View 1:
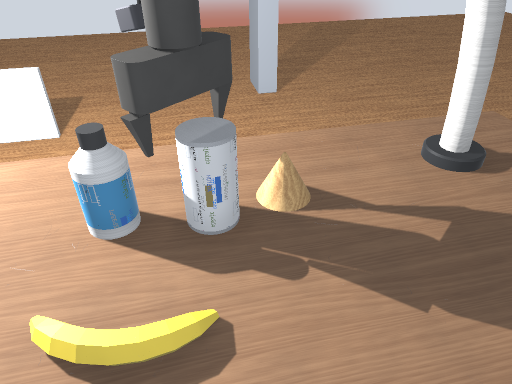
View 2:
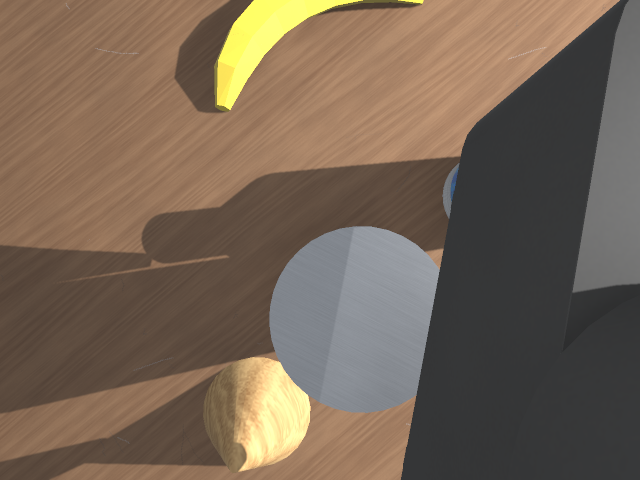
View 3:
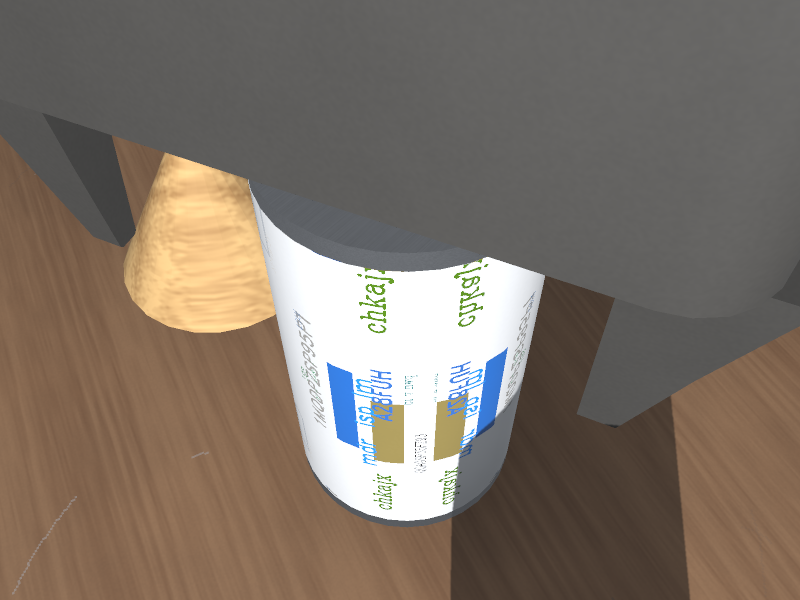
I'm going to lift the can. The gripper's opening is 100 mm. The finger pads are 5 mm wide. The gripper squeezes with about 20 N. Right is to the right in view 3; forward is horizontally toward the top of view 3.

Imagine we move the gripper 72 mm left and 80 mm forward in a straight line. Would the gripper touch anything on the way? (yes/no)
yes
